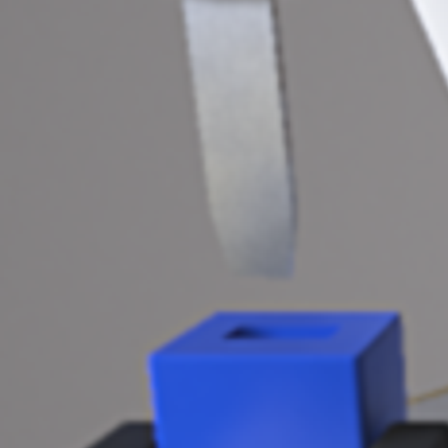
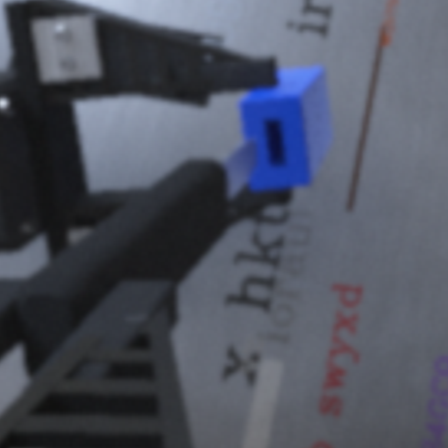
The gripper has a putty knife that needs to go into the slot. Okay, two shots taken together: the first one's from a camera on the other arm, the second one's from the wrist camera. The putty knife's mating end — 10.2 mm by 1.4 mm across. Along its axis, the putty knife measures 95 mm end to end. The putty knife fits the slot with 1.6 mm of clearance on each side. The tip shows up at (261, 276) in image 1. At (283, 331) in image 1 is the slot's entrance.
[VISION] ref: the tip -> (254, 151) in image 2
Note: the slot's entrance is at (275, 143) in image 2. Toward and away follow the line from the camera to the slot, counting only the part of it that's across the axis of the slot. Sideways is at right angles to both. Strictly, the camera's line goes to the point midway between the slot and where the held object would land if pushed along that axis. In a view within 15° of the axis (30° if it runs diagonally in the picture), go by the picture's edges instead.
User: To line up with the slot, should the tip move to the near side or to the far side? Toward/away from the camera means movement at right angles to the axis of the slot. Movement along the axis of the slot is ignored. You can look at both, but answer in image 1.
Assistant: Far side
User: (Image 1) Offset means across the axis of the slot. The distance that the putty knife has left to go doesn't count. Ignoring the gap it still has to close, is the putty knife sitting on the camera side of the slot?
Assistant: Yes
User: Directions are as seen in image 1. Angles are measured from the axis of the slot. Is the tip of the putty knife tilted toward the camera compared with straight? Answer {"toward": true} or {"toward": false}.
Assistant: {"toward": false}
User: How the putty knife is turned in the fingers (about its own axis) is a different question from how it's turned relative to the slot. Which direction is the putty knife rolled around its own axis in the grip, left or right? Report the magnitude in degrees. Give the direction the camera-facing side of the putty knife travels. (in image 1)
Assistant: 0 degrees
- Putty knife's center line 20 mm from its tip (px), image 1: (243, 113)
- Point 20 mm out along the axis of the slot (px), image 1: (269, 176)
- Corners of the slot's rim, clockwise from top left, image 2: (263, 120), (280, 118), (286, 166), (269, 167)
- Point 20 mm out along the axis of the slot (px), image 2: (259, 163)
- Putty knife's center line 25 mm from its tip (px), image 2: (221, 182)
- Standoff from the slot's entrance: 8.4 mm
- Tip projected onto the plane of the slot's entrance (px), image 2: (261, 143)
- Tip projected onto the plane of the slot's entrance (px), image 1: (267, 341)
